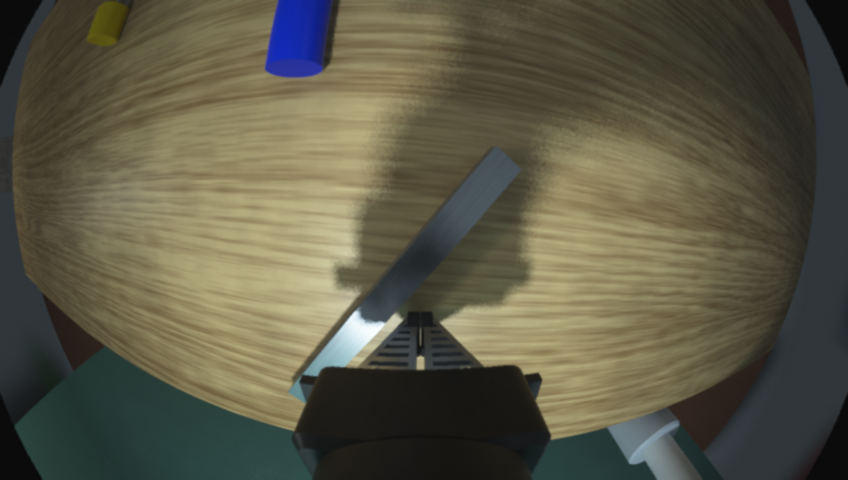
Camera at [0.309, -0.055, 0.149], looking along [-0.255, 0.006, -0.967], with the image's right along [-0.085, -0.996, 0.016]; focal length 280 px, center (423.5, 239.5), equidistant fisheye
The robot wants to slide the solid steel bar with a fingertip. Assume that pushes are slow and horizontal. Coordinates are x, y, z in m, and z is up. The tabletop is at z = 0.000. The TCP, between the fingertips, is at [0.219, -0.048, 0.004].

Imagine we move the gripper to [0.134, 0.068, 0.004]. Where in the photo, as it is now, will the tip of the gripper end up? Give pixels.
[291, 411]

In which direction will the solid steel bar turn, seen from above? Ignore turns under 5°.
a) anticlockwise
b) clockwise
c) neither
c
